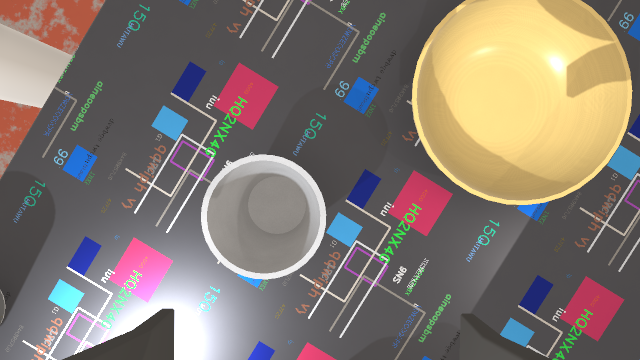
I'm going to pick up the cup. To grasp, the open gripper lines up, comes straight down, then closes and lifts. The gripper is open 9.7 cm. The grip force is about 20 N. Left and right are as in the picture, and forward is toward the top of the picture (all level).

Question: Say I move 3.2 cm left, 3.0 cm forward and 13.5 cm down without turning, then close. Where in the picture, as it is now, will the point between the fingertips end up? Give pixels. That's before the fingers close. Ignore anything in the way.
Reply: [268, 210]

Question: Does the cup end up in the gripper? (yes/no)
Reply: yes
